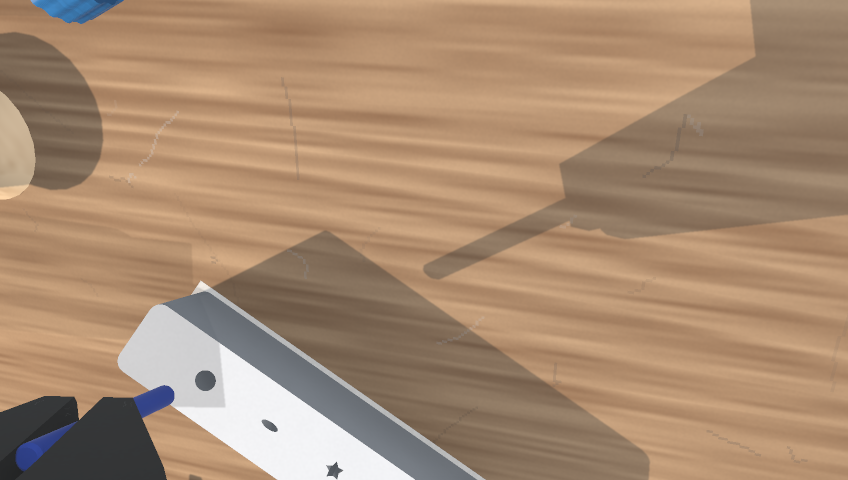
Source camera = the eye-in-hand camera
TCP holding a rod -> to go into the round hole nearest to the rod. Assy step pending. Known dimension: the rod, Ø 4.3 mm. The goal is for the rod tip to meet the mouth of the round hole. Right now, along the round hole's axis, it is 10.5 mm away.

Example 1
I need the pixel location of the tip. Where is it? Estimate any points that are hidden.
(165, 395)
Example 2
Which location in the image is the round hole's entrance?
(205, 380)
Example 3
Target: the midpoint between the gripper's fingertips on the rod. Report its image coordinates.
(94, 431)
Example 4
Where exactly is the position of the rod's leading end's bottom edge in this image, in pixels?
(165, 402)
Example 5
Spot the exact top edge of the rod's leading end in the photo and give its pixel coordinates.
(165, 387)
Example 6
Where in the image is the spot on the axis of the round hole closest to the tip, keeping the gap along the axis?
(189, 391)
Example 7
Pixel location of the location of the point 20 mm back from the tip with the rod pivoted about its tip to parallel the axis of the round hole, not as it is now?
(124, 421)
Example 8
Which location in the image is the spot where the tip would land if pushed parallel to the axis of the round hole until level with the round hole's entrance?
(183, 384)
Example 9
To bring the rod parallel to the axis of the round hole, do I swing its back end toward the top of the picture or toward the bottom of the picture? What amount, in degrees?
2 degrees down
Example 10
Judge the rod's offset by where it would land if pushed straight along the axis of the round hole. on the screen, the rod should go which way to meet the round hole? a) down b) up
b
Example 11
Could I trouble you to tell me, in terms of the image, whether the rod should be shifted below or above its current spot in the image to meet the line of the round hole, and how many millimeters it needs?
Above, 1 mm
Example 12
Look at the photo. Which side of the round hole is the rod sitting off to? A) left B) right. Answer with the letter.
A
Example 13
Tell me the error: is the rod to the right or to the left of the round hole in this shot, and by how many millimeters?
To the left, 5 millimeters
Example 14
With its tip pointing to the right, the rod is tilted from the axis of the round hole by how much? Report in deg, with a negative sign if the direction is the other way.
3
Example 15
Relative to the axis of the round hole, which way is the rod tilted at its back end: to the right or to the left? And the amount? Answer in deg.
3 degrees left
